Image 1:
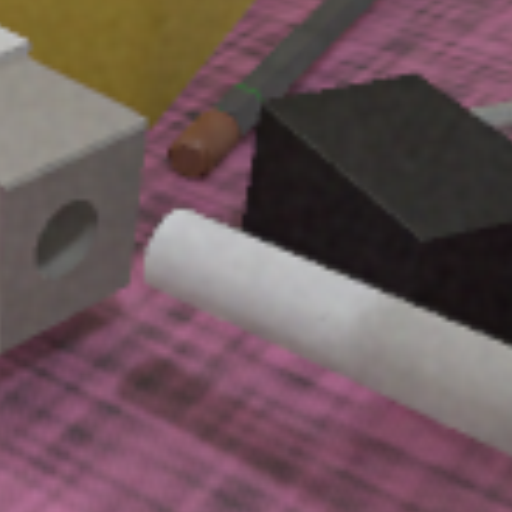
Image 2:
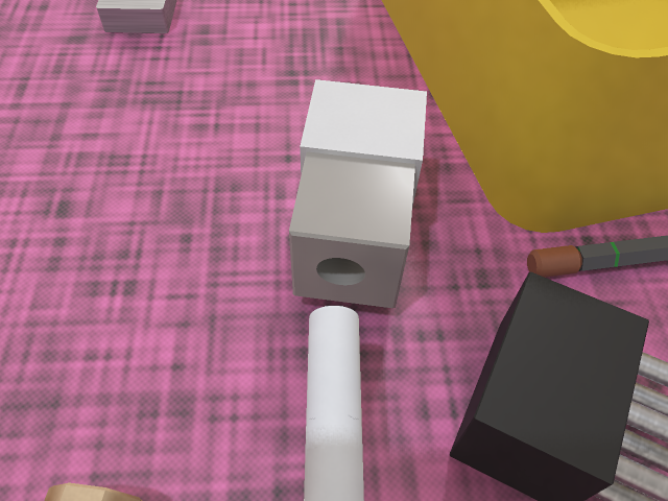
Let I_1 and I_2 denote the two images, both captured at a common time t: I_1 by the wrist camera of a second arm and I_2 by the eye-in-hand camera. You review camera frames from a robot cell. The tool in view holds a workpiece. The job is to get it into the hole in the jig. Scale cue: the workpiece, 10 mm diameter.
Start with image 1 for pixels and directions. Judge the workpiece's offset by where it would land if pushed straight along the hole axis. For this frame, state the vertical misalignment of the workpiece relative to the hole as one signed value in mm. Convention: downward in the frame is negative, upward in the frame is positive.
+5 mm
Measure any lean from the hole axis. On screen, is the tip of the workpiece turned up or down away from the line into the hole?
down
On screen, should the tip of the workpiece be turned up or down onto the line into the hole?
up
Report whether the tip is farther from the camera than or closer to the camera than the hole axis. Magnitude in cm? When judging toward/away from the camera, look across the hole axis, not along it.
0.4 cm closer
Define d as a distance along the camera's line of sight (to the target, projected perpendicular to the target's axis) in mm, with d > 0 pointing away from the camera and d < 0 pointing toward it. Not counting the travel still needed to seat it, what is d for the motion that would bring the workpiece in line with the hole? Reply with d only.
4
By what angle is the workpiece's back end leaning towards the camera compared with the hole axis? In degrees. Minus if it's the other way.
-4.9
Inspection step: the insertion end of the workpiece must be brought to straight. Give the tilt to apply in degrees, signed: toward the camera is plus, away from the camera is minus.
-4.9°
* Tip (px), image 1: [168, 247]
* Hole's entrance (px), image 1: [66, 239]
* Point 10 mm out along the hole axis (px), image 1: [124, 275]
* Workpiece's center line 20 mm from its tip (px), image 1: [323, 317]
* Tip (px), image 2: [333, 318]
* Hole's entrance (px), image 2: [340, 271]
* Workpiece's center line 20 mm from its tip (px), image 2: [333, 415]
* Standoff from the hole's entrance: 1.6 cm
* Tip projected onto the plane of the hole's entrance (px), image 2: [343, 254]
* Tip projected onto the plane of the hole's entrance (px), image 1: [72, 192]
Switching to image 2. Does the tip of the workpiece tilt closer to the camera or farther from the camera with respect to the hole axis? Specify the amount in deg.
1.6° farther
